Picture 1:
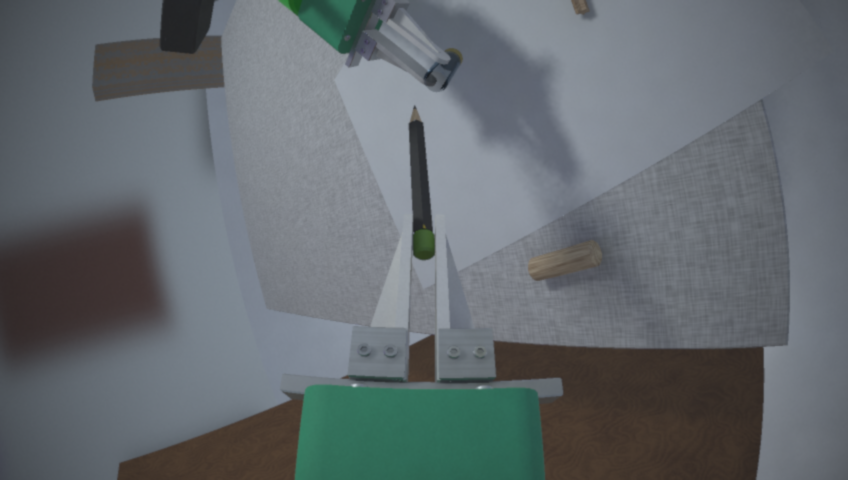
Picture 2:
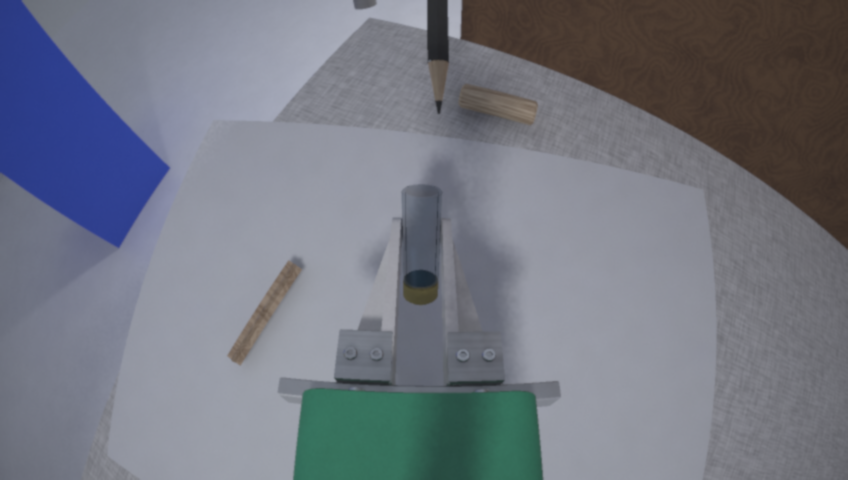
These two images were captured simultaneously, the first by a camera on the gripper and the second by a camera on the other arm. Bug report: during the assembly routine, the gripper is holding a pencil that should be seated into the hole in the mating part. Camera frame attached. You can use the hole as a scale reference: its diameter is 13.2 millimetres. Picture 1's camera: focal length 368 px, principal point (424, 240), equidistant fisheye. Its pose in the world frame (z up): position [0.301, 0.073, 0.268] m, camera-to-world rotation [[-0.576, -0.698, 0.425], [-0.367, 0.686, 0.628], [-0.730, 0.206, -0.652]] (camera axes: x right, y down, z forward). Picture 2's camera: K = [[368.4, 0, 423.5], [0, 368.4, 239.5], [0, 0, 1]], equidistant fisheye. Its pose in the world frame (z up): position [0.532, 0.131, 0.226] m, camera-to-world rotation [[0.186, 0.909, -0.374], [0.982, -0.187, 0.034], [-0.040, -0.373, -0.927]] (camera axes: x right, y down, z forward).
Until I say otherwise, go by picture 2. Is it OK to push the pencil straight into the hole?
No. Swing the pencil's tail end 20.4° to the near side, pivoting on its leading end. Move the pencil 5.7 mm left and 2.0 mm to the far side. Then guide it straight in.
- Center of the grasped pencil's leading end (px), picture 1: (414, 105)
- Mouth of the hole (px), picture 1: (435, 81)
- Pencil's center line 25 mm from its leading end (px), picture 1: (416, 132)
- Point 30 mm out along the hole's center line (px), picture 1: (422, 99)
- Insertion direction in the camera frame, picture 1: [0.27, -0.70, 0.66]
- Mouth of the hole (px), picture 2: (421, 190)
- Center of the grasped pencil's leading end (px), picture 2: (438, 114)
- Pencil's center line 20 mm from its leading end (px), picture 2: (438, 62)
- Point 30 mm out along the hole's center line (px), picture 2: (423, 115)
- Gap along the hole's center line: 31.1 mm
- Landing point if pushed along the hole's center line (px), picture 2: (436, 192)
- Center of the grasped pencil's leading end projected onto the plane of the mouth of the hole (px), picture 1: (428, 86)
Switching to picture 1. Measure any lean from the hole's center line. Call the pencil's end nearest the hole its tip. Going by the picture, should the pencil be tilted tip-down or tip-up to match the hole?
tip-down
